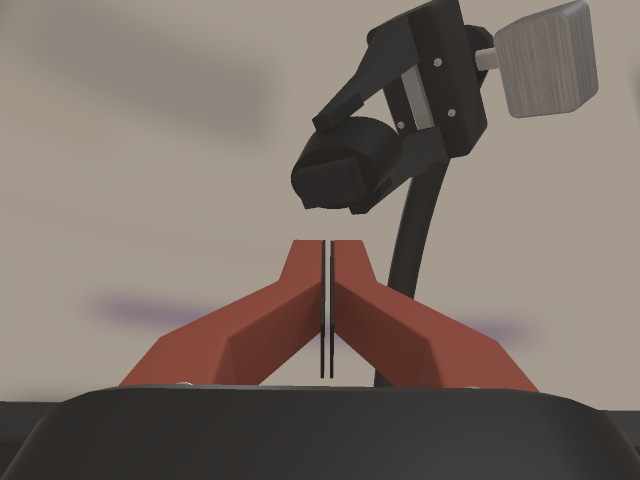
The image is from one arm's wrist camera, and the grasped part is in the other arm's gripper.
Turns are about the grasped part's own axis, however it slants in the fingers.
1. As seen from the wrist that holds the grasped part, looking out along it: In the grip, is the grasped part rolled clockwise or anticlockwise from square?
anticlockwise

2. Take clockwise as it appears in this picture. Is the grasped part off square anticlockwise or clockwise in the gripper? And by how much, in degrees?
3° clockwise

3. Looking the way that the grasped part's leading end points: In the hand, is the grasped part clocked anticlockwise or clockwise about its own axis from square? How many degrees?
3° anticlockwise
